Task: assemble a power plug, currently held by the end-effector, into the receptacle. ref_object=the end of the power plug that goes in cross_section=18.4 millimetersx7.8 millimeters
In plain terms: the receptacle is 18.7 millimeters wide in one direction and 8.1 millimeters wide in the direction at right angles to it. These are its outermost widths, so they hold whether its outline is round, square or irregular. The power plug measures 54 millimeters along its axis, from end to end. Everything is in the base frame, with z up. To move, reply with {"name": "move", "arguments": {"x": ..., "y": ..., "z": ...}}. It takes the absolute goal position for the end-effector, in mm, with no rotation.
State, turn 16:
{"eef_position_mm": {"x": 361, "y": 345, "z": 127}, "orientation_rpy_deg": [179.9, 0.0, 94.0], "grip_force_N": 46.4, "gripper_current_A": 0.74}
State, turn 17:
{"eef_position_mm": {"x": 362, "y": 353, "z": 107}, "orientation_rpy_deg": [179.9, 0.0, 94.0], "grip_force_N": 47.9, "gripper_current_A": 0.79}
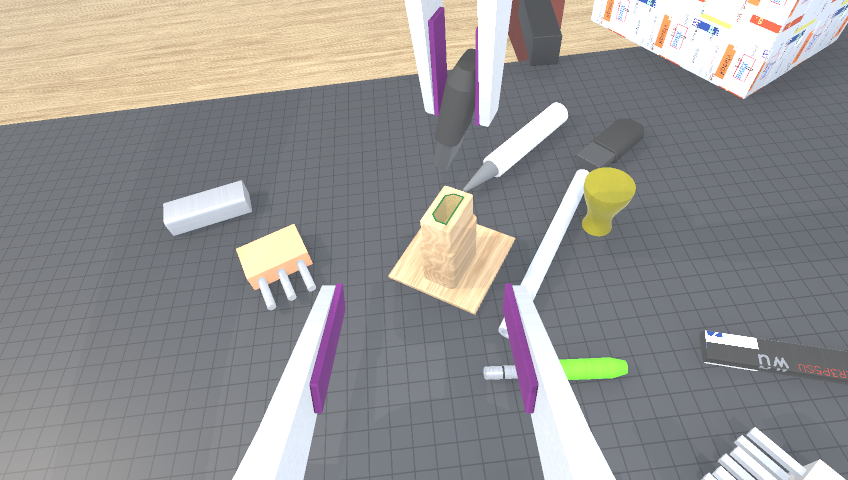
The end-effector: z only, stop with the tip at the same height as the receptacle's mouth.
{"name": "move", "arguments": {"x": 362, "y": 353, "z": 80}}

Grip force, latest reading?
47.9 N

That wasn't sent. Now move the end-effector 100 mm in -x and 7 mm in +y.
{"name": "move", "arguments": {"x": 262, "y": 360, "z": 107}}
